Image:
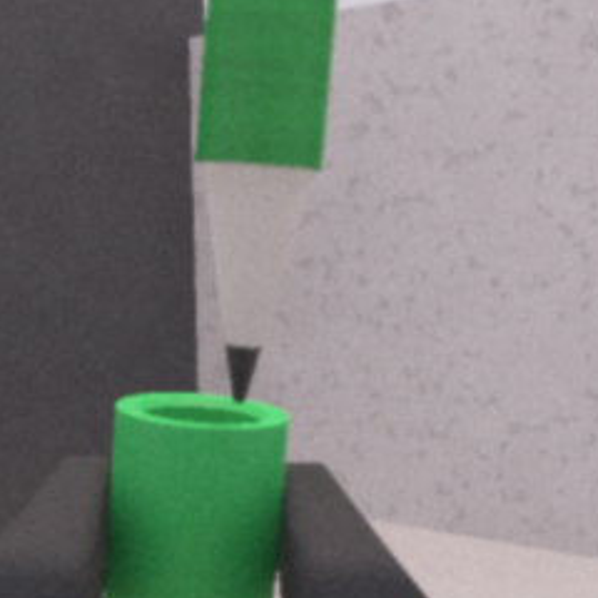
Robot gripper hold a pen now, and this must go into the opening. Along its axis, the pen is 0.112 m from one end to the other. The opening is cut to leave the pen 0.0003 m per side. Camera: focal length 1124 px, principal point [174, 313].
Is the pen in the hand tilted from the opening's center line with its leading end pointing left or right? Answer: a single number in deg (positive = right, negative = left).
0
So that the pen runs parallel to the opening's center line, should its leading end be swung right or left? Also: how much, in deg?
0 degrees
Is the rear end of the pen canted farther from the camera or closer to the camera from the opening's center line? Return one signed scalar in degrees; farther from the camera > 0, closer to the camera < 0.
0
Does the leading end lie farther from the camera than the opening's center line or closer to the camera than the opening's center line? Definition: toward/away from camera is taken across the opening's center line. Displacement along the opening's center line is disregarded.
Closer
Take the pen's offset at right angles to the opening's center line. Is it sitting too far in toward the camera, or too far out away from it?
Too far in toward the camera
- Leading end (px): [238, 402]
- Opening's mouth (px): [202, 409]
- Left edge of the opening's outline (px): [142, 405]
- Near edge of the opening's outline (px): [200, 421]
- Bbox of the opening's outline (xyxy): [142, 398, 262, 422]
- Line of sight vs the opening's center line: 79 degrees
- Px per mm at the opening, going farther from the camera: 2.2
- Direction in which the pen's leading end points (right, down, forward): [-0.08, 0.99, 0.10]
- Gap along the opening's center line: 2.3 mm
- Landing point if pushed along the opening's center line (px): [236, 431]
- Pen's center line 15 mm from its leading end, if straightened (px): [253, 210]
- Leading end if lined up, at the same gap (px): [204, 383]
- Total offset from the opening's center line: 8.2 mm
